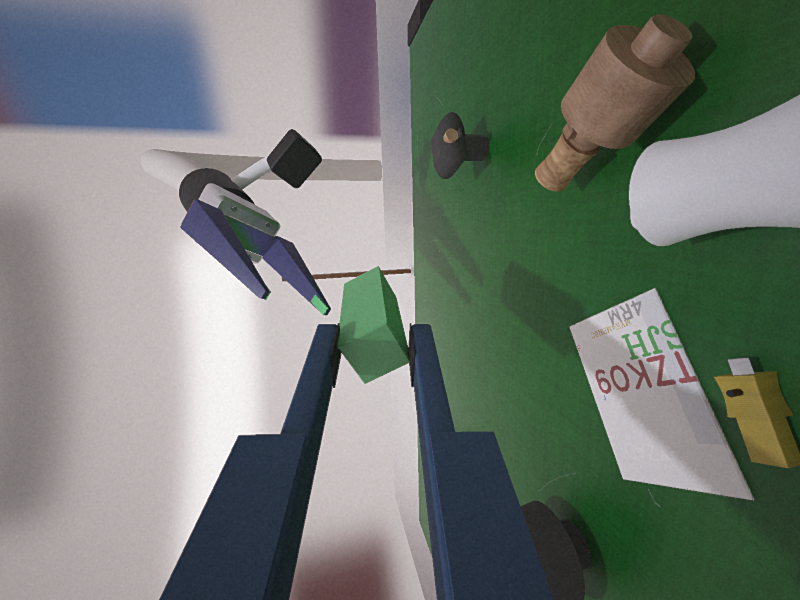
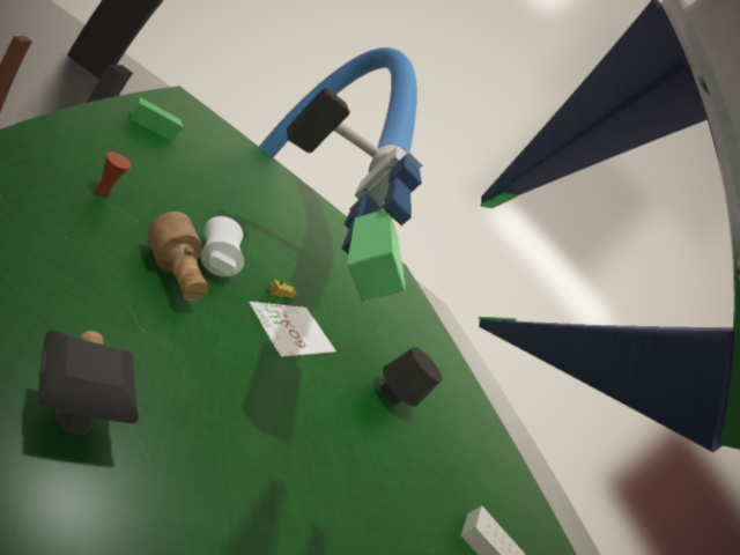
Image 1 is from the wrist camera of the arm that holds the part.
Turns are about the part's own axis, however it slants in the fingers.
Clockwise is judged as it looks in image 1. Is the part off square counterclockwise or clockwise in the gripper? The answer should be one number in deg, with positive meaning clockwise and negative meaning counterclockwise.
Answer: -28
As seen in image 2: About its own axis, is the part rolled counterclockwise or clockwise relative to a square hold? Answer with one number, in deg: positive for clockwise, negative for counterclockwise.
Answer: +28
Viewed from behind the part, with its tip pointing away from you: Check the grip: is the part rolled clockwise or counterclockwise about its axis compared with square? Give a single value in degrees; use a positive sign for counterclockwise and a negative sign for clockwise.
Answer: +28
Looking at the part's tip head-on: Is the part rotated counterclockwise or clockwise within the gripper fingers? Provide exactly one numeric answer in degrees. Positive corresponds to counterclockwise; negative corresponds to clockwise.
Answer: -28
